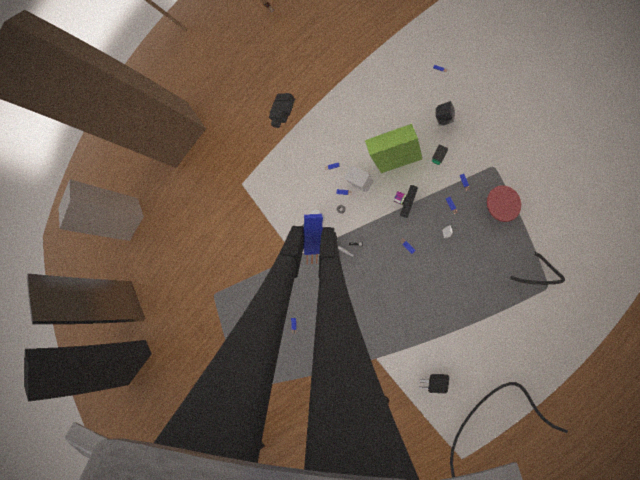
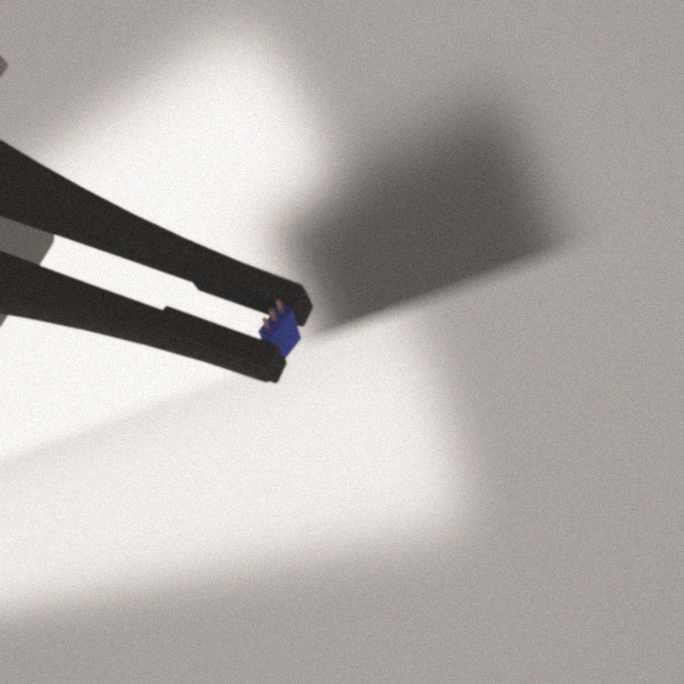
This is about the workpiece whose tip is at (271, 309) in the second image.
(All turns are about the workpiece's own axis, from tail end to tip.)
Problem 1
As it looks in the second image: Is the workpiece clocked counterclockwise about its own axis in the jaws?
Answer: No

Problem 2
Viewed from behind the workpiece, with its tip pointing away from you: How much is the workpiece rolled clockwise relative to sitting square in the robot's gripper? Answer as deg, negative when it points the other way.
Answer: -13

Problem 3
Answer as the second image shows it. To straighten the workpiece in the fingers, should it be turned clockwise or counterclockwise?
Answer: Counterclockwise

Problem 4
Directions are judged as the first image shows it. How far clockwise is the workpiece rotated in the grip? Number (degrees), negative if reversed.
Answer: -13
